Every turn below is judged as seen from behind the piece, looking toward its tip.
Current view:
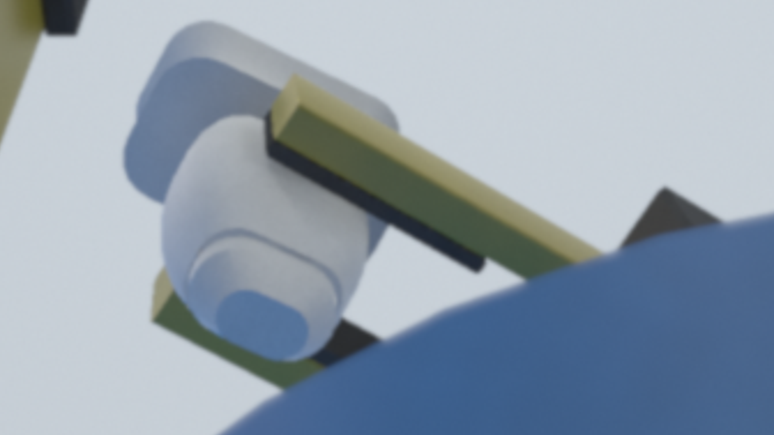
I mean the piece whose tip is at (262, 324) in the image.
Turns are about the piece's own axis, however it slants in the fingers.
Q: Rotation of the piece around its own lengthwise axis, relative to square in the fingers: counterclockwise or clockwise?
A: clockwise

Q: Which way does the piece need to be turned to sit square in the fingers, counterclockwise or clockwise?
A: counterclockwise
